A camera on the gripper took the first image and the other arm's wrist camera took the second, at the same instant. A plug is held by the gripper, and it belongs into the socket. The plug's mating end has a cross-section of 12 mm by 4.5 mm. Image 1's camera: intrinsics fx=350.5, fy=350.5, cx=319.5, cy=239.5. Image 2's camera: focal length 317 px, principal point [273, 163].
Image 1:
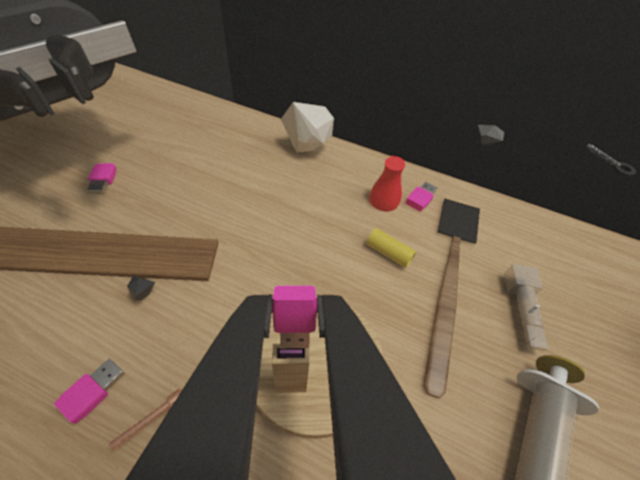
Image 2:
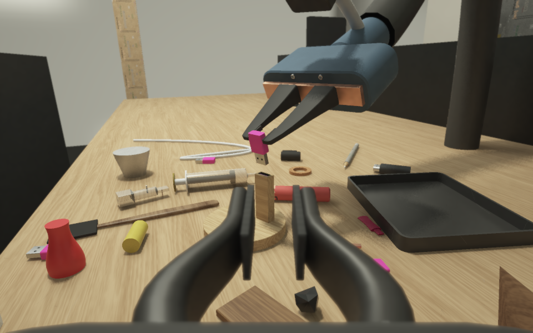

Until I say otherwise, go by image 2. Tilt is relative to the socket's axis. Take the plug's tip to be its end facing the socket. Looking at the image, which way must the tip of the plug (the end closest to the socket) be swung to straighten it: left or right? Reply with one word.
left

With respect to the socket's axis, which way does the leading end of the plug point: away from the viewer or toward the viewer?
away

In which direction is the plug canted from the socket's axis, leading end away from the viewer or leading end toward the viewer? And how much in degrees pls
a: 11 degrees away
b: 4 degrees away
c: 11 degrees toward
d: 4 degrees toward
a

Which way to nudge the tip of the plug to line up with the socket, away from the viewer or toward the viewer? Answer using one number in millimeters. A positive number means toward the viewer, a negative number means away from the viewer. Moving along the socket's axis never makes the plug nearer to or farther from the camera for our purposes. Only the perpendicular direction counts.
1
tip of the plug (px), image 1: [295, 343]
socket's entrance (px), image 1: [290, 352]
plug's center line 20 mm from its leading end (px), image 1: [294, 311]
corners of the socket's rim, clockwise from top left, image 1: [276, 347], [305, 347], [305, 358], [276, 358]
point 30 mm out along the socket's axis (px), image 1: [290, 323]
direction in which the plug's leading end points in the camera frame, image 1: [-0.04, 0.79, 0.62]
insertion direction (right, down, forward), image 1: [-0.06, 0.62, 0.78]
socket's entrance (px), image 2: [264, 174]
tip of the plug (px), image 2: [262, 163]
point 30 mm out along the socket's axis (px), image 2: [263, 142]
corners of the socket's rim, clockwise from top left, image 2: [257, 173], [261, 172], [271, 174], [267, 176]
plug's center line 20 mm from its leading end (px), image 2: [258, 143]
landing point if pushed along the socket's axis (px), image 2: [262, 173]
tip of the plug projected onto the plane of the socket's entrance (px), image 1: [294, 352]

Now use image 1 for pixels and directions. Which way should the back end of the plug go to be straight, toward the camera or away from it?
Toward the camera, by 14°.

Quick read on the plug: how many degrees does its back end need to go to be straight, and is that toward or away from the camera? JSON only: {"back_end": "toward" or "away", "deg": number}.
{"back_end": "toward", "deg": 14}
